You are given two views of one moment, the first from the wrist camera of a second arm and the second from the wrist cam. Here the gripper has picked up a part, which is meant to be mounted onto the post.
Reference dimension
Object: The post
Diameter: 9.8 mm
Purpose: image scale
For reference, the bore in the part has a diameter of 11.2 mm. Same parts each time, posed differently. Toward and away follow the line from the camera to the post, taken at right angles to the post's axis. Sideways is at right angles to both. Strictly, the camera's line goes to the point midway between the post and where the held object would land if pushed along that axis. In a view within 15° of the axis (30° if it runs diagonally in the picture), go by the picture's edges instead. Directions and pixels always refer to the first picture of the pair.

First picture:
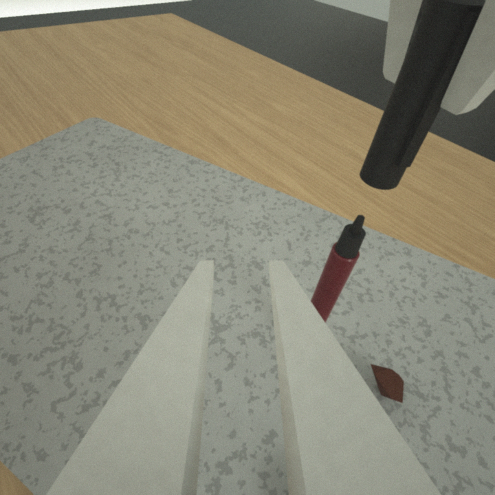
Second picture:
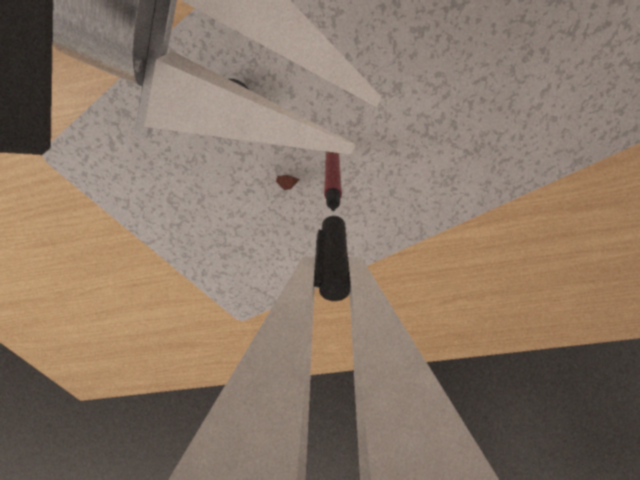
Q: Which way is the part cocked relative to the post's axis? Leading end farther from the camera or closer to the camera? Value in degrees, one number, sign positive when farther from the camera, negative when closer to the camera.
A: 0.0
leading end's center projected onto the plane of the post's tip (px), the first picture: (361, 217)

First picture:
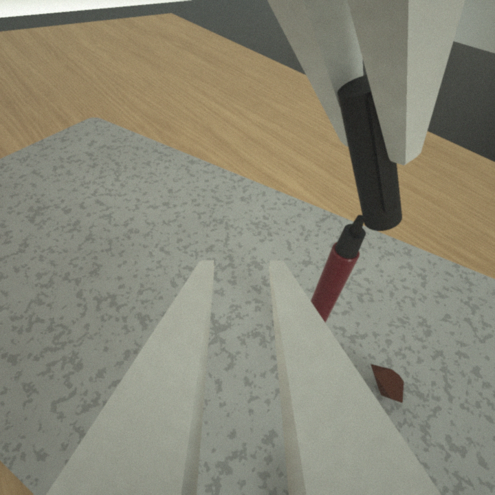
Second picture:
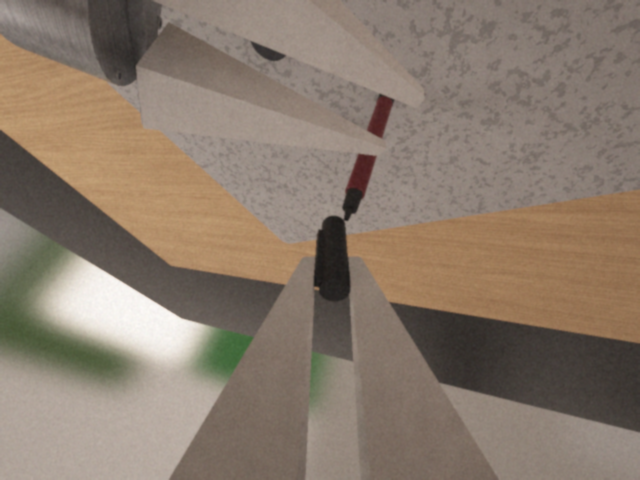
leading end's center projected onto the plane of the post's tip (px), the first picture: (379, 225)

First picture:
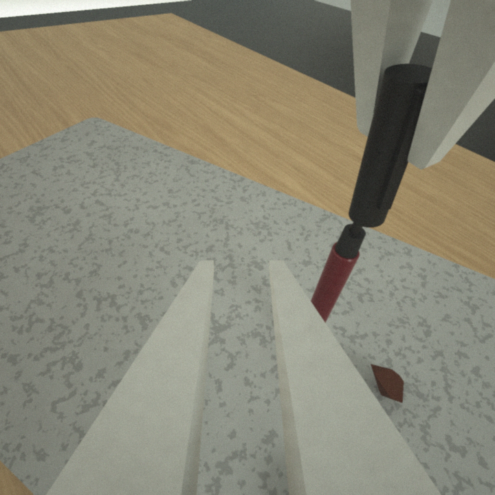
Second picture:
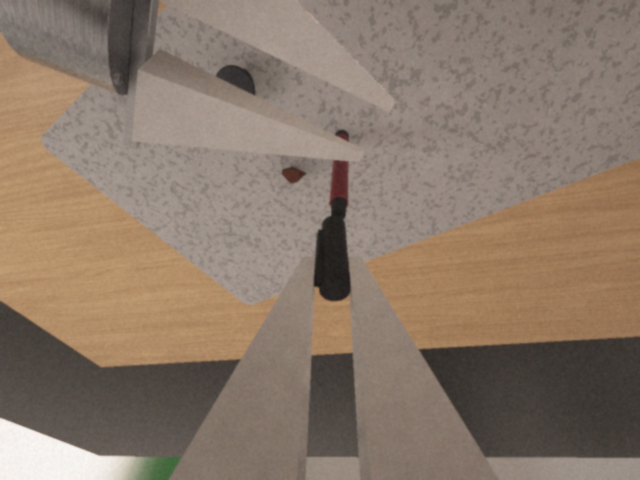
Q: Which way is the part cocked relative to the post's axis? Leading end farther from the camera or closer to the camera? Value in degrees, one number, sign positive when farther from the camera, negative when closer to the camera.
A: 3.8
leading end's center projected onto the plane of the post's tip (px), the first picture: (363, 221)

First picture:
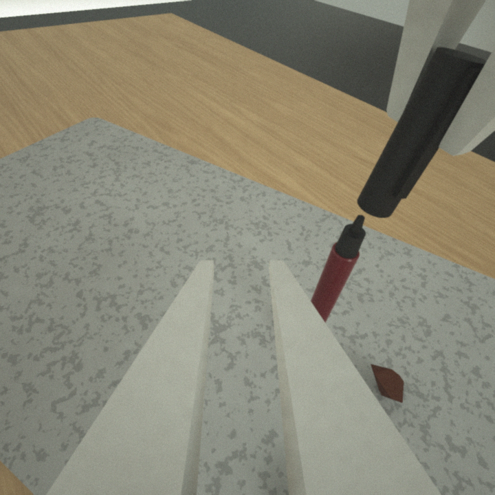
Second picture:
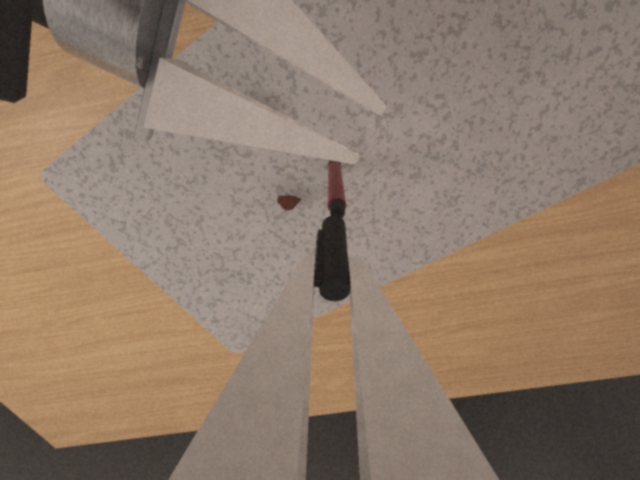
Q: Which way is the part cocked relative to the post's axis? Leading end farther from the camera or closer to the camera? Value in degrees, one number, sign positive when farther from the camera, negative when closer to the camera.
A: -5.9
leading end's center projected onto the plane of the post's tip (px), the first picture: (367, 220)

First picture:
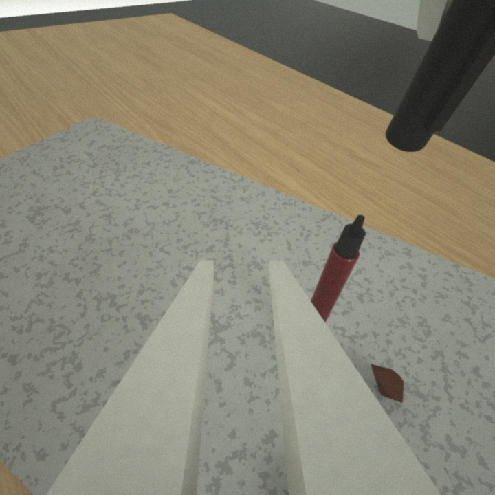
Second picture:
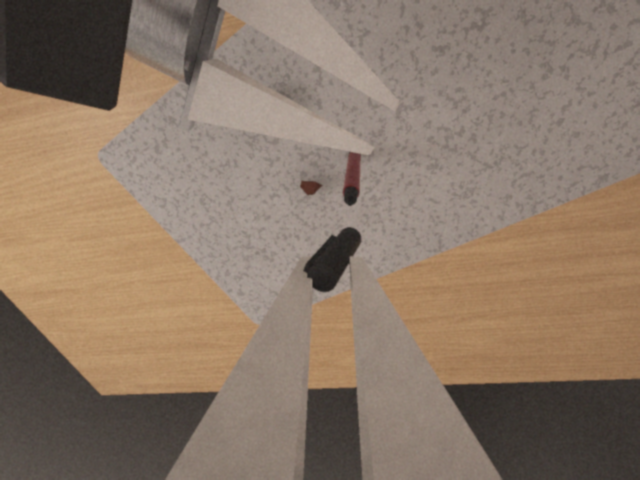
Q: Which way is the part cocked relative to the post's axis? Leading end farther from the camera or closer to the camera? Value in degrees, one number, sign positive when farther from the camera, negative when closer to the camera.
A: 14.7
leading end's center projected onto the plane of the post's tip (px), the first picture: (371, 210)

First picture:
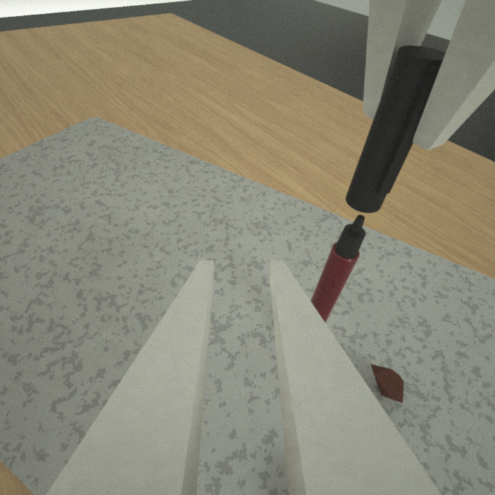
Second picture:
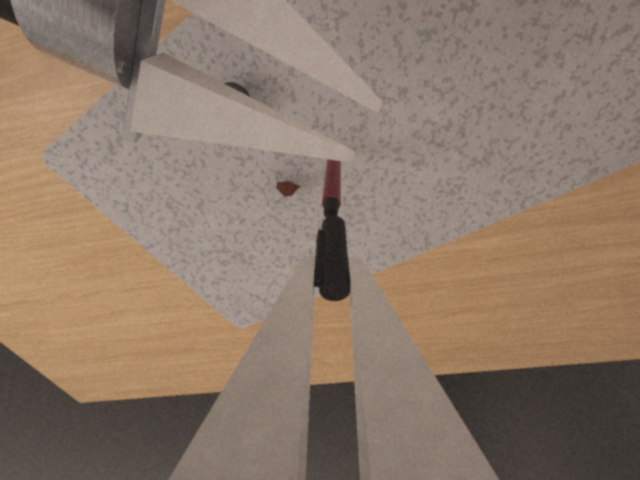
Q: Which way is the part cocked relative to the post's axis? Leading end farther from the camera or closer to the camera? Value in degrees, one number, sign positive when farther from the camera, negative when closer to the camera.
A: -1.6
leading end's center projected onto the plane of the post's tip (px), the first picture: (357, 213)
